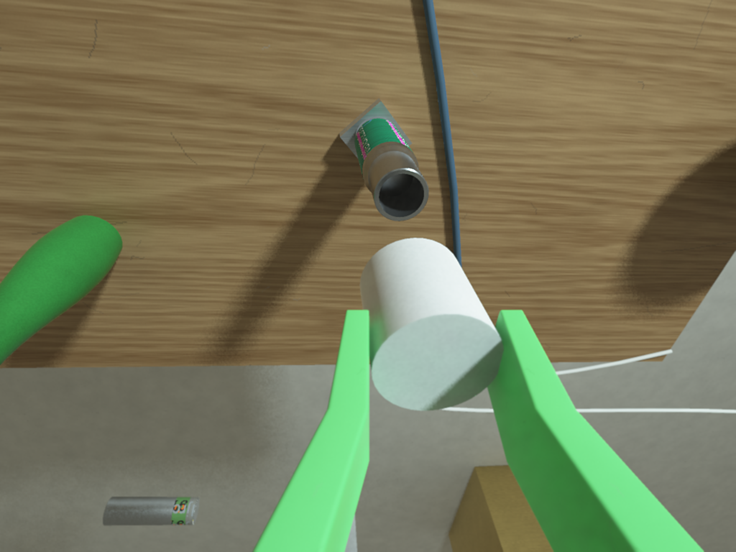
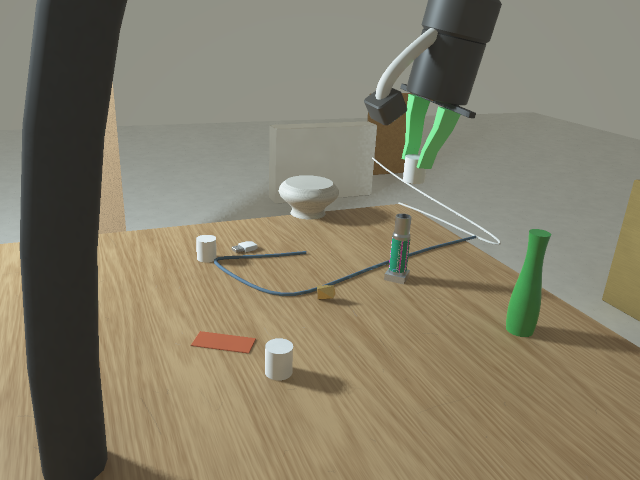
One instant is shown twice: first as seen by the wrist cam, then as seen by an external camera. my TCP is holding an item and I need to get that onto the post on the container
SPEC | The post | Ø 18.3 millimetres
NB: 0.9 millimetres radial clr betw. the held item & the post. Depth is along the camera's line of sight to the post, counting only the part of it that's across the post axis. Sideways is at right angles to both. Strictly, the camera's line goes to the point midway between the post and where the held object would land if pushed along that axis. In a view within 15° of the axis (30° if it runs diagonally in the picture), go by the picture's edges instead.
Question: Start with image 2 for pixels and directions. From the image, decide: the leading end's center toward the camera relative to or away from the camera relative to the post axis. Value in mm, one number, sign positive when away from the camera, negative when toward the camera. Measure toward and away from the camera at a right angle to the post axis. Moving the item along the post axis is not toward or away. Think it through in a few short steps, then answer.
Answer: Image 2: leading end at [413, 180], post at [403, 216]
Image 1: leading end at [410, 282], post at [401, 196]
Let g be the gap along the axis, d the offset away from image 2's camera, and s the offset to the right in image 2
s ≈ 6.8 mm
In image 2 it looks 40.7 mm out along the axis: 0.94 g + 0.34 d = 40.7
In image 1 it looks 19.4 mm out along the axis: 0.4 g + 0.82 d + 0.41 s = 19.4
Solving: g = 43.7 mm, d = -1.0 mm
So: -1.0
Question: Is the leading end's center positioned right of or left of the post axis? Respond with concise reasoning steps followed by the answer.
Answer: Leading end at [413, 180], post at [403, 216]
Gap along the axis ≈ 43.6 mm
Pushed straight on, it lands at [409, 216]
Its miss has a component of 5.9 px right
Scale that way ≈ 0.87 px/mm
Offset = 5.9 / 0.87 = 6.8 mm
So: right
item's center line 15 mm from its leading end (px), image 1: [423, 322]
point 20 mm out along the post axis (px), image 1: [413, 222]
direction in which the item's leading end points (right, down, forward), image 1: [-0.10, -0.54, 0.84]
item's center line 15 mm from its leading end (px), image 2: [415, 167]
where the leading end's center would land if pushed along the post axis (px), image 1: [385, 209]
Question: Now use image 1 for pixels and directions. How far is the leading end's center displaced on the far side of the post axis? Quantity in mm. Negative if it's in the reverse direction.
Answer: 2.4
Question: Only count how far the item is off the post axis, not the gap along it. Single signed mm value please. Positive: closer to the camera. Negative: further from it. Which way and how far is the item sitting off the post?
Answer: -2.4
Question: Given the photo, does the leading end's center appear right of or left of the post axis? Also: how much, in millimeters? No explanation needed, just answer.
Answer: 6.4 mm left
